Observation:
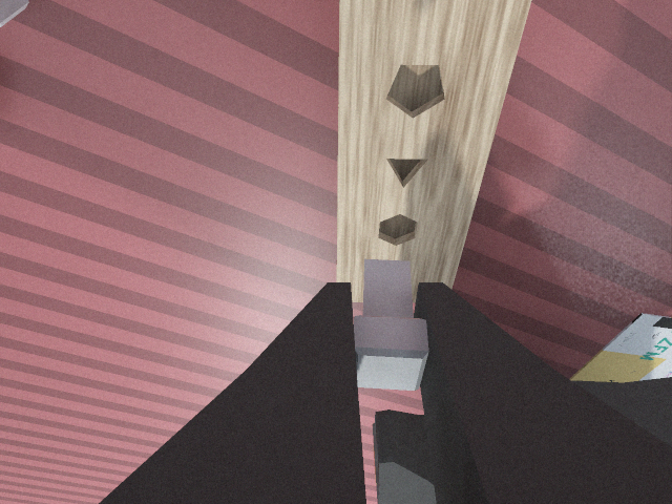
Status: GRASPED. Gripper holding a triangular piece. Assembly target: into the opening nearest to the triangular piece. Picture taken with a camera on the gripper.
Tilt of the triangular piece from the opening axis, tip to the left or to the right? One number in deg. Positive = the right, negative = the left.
3.1
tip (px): (385, 266)
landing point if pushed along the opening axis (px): (377, 172)
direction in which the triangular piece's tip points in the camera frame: [0.07, -0.71, 0.70]
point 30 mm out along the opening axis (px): (419, 248)
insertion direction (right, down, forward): [0.01, -0.71, 0.70]
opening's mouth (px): (406, 168)
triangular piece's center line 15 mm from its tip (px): (386, 322)
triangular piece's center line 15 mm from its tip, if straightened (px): (391, 322)
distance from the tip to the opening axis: 7.7 mm
